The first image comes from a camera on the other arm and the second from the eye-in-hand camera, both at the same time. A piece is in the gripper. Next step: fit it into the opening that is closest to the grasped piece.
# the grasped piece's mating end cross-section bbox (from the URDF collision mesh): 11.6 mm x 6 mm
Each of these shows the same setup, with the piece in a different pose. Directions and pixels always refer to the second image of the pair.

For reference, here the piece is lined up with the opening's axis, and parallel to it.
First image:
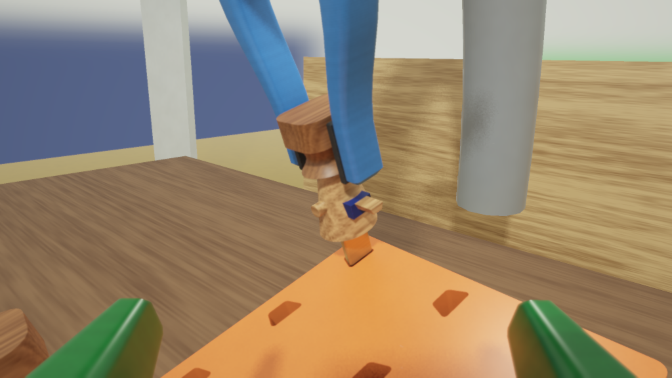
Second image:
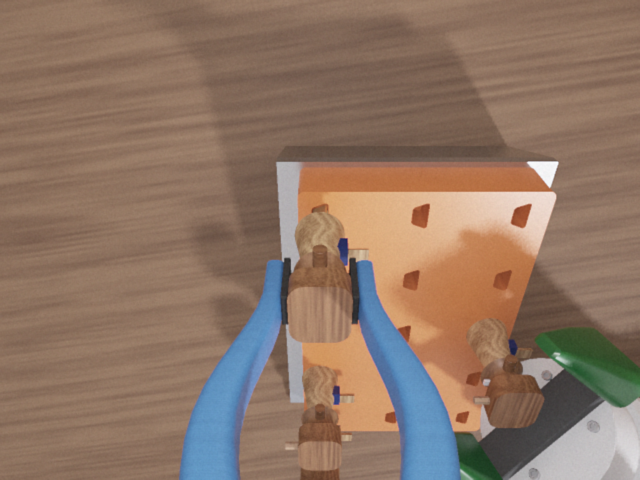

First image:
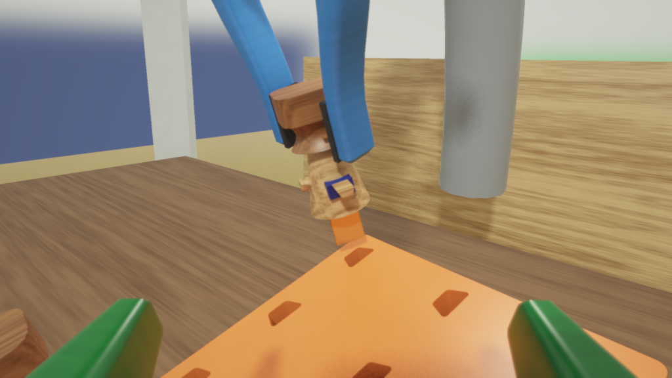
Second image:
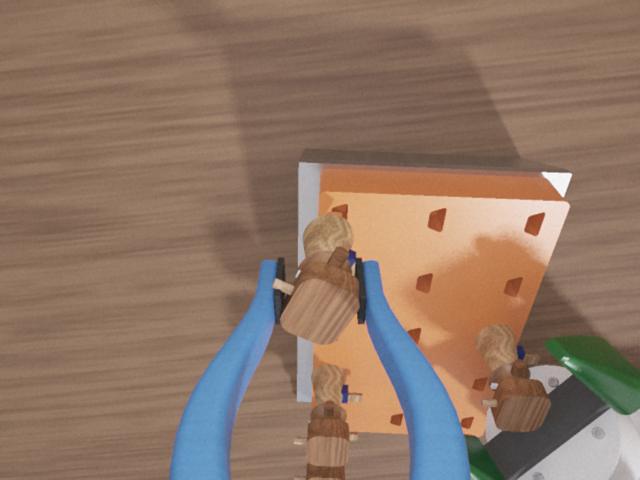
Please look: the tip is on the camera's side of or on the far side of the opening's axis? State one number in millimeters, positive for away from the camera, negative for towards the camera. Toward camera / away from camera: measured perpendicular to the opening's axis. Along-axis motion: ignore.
-1.5

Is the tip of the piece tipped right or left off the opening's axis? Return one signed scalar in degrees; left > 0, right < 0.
-3

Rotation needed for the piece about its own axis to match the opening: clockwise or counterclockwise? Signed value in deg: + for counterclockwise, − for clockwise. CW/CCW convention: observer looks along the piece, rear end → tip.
+24
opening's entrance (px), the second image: x=339, y=216
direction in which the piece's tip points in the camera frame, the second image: [0.08, -0.53, 0.84]
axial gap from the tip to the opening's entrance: 6.1 mm
